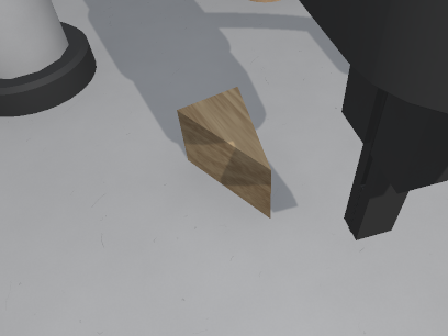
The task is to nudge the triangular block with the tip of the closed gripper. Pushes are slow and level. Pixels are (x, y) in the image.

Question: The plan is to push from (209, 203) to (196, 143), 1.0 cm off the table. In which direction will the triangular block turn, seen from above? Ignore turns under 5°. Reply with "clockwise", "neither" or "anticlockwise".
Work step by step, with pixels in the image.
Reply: In the image, it goes mostly up.
The center of mass is at (229, 146). Projected to the push's height, it's at (230, 157).
The push's line passes left of the center of mass.
Pushing up, left of the center of mass, turns it clockwise.
Answer: clockwise
